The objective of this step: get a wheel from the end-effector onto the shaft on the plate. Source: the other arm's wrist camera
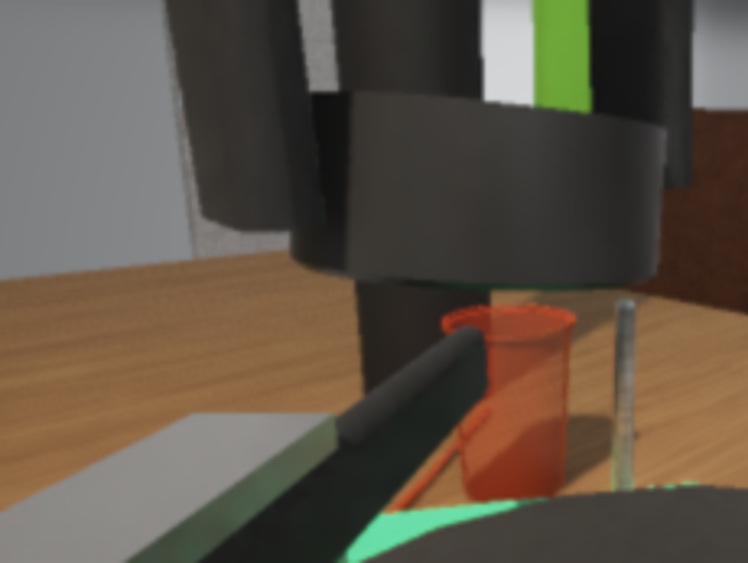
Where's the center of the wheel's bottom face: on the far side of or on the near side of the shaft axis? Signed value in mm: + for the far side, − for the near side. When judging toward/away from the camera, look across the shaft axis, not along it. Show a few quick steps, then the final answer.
Leading end at (484, 267), shaft at (625, 300)
Gap along the axis ≈ 9.2 mm
Pushed straight on, it lands at (487, 345)
Its miss has a component of 42.4 px to the near side
Scale that way ≈ 1.86 px/mm
Offset = 42.4 / 1.86 = 22.8 mm
=> -22.8
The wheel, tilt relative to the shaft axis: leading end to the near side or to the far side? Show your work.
If it were straight, the wheel would be seen about 80° from end-on
It's seen about 84° from end-on
Its rear end leans 84 - 80 = 4° to the far side, so its leading end points to the near side
=> near side
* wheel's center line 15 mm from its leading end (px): (488, 133)
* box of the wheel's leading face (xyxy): [290, 249, 655, 292]
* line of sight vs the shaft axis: 77 degrees
